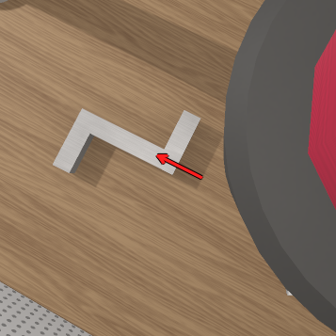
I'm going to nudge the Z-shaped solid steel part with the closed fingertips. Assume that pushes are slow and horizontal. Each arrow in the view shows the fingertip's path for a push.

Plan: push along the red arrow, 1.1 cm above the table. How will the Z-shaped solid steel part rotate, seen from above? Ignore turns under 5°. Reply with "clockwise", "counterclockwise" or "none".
none
